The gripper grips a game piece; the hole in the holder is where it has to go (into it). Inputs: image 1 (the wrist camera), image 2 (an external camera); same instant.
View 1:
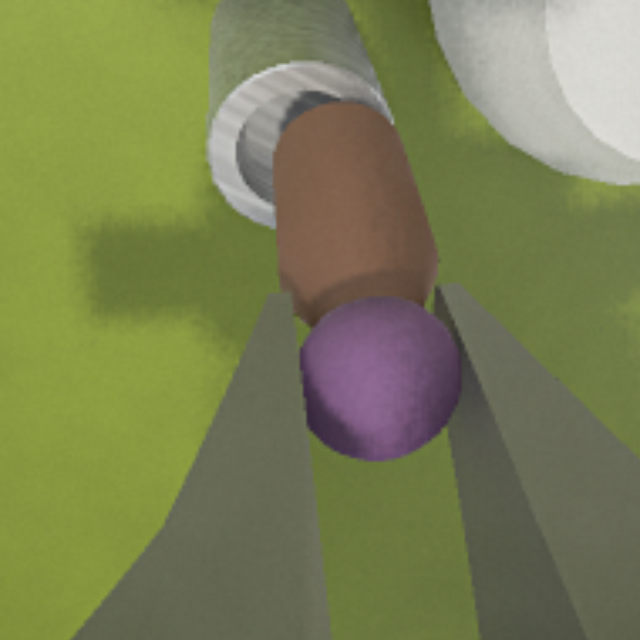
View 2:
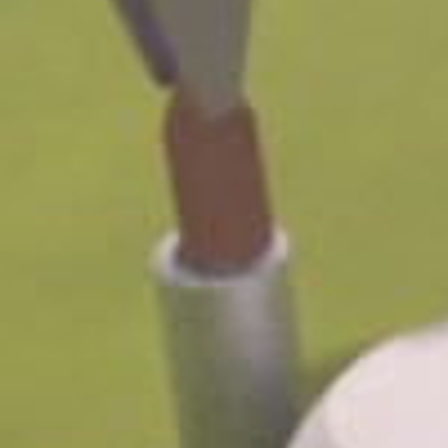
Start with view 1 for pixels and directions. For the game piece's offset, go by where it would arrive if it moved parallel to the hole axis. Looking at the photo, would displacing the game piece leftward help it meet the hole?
Yes
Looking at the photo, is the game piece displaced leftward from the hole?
No
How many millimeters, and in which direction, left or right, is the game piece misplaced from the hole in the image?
4 mm, right
